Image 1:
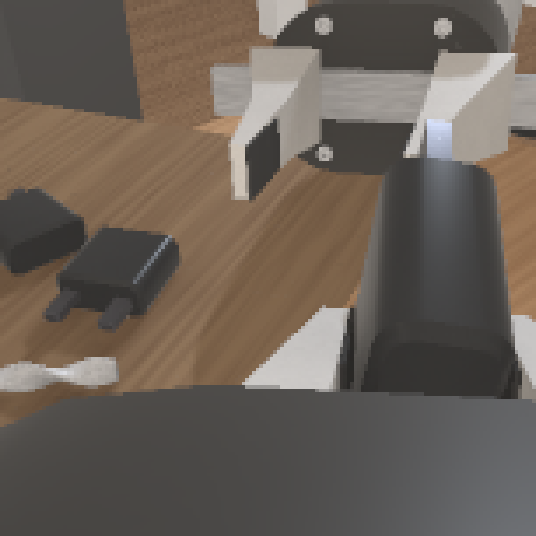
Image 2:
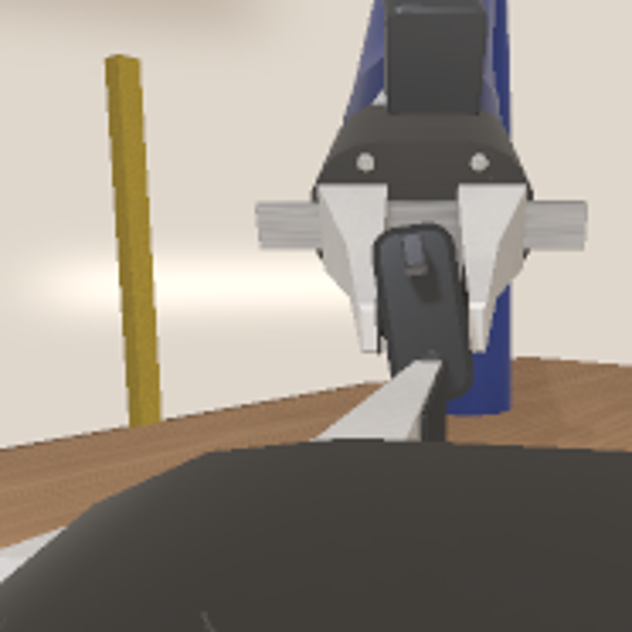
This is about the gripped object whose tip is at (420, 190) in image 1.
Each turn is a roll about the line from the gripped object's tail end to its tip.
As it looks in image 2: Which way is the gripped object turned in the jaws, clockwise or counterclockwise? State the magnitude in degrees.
Counterclockwise, 8°
